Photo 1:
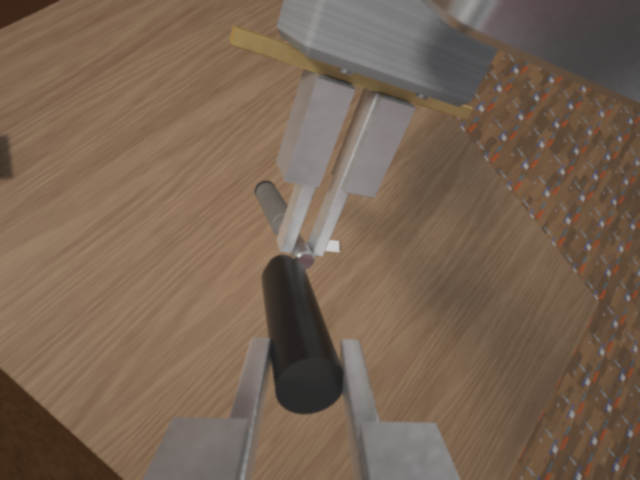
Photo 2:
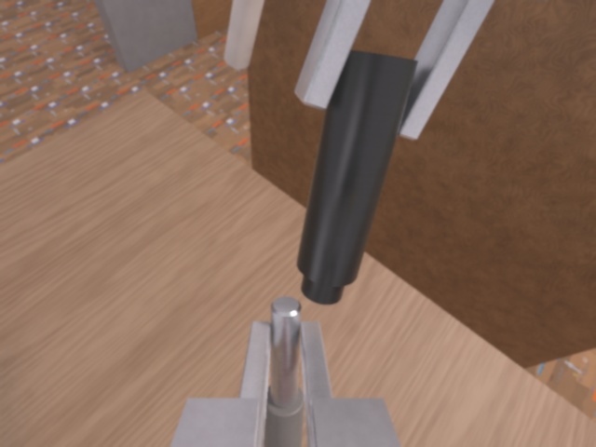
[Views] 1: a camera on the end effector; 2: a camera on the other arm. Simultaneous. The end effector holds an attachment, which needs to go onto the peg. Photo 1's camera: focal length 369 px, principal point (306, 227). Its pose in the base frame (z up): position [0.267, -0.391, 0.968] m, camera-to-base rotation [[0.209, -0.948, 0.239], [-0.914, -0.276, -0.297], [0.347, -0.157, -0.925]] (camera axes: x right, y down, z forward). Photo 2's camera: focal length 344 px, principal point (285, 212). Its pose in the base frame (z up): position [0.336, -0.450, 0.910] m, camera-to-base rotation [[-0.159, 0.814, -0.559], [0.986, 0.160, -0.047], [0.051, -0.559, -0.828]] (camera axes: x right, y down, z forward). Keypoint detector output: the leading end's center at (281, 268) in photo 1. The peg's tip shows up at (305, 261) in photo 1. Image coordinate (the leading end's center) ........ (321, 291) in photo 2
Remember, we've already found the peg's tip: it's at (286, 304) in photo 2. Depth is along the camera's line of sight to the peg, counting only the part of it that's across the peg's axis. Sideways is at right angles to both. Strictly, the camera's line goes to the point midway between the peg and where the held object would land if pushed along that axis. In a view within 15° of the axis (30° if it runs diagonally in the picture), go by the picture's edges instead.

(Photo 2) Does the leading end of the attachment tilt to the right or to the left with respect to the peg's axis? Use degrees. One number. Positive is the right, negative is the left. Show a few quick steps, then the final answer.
Leading end at (321, 291)
50 mm back along its center line: (352, 156)
If it were straight, that would be at (330, 153)
The difference has a component of 21.6 px to the right
At about 3.36 px/mm, that's 21.6 / 3.36 = 6.4 mm
Its rear end leans asin(6.4 / 50) = 7° that way, so its leading end points to the left
Answer: -7
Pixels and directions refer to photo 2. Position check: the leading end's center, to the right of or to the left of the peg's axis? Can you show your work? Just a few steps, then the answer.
Leading end at (321, 291), peg at (286, 304)
Gap along the axis ≈ 3.3 mm
Pushed straight on, it lands at (320, 299)
Its miss has a component of 34.4 px to the right
Scale that way ≈ 2.8 px/mm
Offset = 34.4 / 2.8 = 12.3 mm
Answer: Right
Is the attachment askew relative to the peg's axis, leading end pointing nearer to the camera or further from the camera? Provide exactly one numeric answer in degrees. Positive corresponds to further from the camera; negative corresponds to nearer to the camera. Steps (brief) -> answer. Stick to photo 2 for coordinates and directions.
If it were straight, the attachment would be seen about 55° from end-on
It's seen about 54° from end-on
Its rear end leans 55 - 54 = 1° nearer to the camera, so its leading end points further from the camera
Answer: +1
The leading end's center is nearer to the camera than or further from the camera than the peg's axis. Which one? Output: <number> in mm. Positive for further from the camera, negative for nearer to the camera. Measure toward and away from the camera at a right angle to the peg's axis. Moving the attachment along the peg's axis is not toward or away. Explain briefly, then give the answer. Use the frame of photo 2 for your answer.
Photo 2: leading end at (321, 291), peg at (286, 304)
Photo 1: leading end at (281, 268), peg at (305, 261)
Let g be the gap along the axis, d the offset away from photo 2's camera, and s the offset to the right in photo 2
s ≈ 12.3 mm
In photo 2 it looks 4.7 mm out along the axis: 0.79 g + 0.61 d - 0.04 s = 4.7
In photo 1 it looks -11.6 mm across the axis (right is positive): -0.71 d - 0.7 s = -11.6
Solving: g = 3.3 mm, d = 4.2 mm
Answer: +4.2
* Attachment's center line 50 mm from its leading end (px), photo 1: (297, 330)
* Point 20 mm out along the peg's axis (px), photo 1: (317, 283)
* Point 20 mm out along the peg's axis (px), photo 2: (287, 254)
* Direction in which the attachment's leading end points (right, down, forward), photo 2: [-0.14, 0.90, 0.42]
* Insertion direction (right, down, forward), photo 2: [-0.02, 0.92, 0.39]
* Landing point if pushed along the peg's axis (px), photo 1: (280, 264)
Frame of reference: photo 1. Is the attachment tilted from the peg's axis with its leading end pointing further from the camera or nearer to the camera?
Further
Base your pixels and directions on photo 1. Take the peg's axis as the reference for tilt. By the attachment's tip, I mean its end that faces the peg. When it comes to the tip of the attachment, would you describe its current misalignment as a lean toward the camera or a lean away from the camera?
Away
